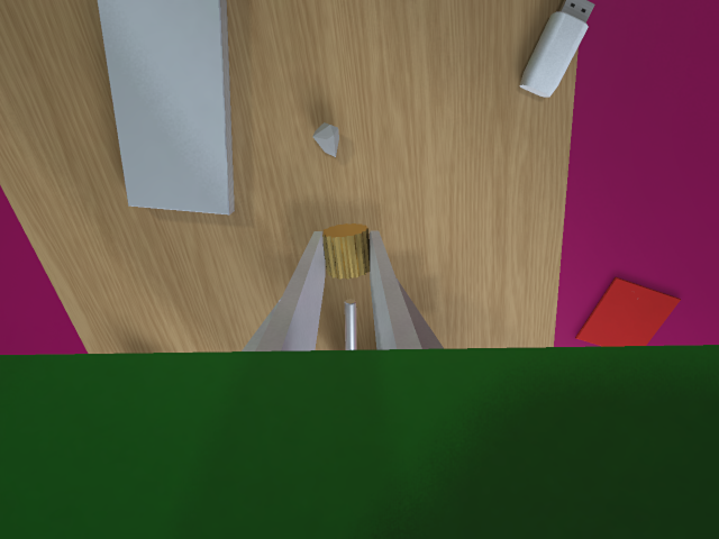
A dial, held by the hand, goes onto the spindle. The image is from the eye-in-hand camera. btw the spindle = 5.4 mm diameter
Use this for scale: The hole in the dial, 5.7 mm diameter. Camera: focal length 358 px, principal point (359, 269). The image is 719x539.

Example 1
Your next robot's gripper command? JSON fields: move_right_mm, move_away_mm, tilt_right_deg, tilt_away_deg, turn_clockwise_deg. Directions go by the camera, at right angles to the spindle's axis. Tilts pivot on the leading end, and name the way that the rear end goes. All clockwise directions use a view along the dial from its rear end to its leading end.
{"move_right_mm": 0.2, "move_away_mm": -3.4, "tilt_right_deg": 6, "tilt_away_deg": 0, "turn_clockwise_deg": 0}
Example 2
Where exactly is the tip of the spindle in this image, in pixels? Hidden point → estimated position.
(350, 301)
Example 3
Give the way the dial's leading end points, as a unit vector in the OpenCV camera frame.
[0.10, 0.92, 0.38]
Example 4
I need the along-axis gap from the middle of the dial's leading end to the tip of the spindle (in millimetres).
13.8
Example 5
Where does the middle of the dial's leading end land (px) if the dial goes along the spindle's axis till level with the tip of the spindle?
(349, 297)
